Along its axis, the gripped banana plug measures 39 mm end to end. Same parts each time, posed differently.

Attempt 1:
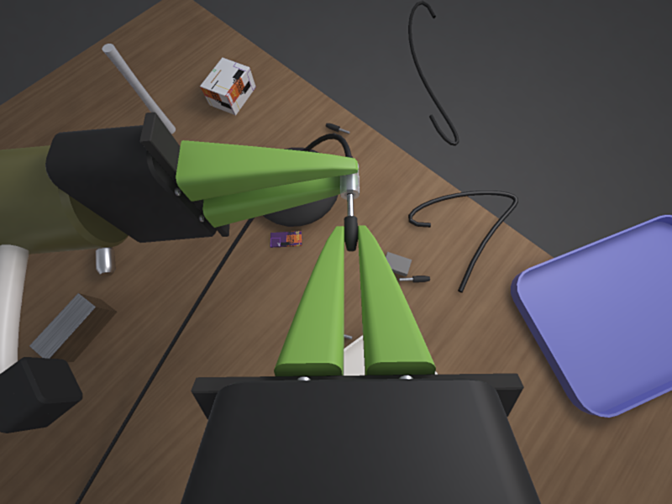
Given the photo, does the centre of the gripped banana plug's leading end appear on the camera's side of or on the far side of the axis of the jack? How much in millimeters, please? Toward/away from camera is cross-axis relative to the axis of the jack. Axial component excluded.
0.0 mm

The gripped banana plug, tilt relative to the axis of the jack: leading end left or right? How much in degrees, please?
0°

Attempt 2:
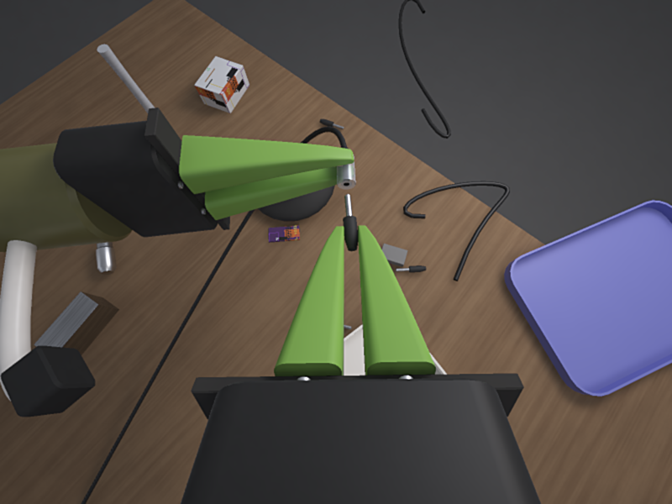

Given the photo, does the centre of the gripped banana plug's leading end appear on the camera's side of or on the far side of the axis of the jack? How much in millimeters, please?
3.9 mm to the camera's side

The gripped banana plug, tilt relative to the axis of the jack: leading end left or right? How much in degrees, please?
2° left

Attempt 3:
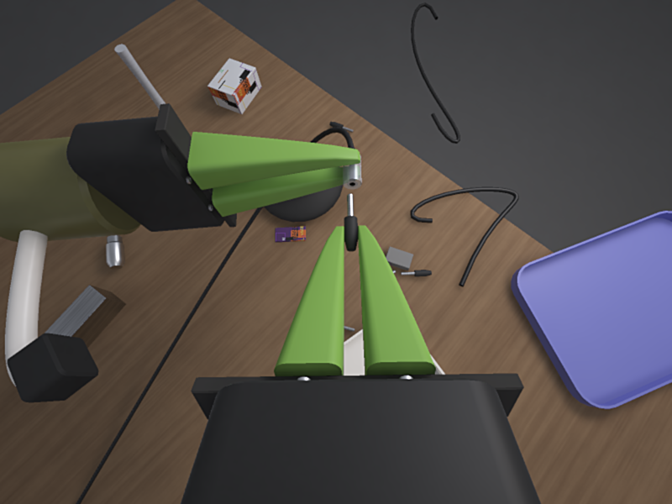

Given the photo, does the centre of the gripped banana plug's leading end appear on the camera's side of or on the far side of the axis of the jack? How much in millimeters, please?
5.3 mm to the camera's side

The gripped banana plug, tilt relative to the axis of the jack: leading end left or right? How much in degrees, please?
0°
